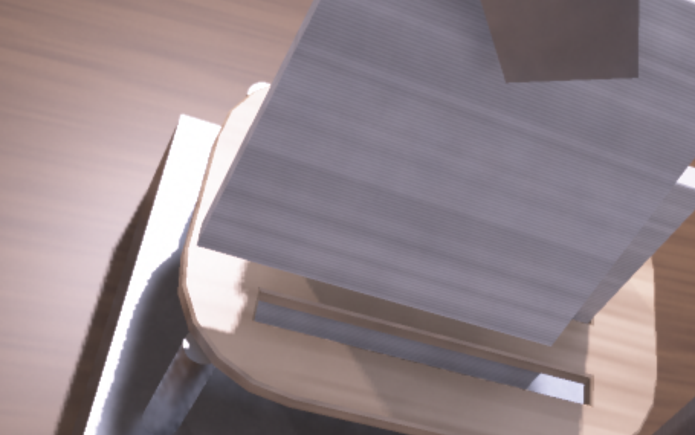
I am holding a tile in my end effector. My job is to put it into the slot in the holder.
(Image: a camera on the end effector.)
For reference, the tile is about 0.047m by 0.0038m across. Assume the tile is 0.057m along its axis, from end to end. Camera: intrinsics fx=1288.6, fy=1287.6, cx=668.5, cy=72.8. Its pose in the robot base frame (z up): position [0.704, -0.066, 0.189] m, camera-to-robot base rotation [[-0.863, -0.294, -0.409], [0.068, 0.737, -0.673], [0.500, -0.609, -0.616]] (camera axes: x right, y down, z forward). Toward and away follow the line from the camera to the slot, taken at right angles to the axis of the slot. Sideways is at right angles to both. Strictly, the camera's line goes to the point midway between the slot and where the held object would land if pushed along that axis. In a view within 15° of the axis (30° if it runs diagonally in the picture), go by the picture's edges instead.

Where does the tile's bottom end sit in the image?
[383, 288]
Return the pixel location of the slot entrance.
[433, 350]
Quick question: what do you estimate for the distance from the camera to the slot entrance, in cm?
18.0 cm
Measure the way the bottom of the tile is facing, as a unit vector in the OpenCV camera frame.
[-0.51, 0.71, 0.49]
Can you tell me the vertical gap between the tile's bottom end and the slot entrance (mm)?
10
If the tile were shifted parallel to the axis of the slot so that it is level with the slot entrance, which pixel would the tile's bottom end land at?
[356, 326]
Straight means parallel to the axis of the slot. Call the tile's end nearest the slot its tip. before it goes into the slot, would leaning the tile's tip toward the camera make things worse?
yes
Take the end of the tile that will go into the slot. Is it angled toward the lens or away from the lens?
Toward the lens
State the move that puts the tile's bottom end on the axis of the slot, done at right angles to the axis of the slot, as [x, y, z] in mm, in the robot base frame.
[-10.8, 0.9, 0.0]
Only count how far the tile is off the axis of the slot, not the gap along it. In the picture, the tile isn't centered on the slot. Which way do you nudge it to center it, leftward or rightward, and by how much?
Rightward, 10 mm
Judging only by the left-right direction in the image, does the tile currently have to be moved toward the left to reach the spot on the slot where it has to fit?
No
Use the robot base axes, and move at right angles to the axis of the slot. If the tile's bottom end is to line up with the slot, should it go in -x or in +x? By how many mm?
11 mm -x
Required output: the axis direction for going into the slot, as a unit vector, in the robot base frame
[0.00, 0.00, -1.00]
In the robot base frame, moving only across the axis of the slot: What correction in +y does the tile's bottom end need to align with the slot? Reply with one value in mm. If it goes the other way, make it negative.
+1
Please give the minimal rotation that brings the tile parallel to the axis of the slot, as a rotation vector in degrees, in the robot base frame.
[-9, 1, 0]
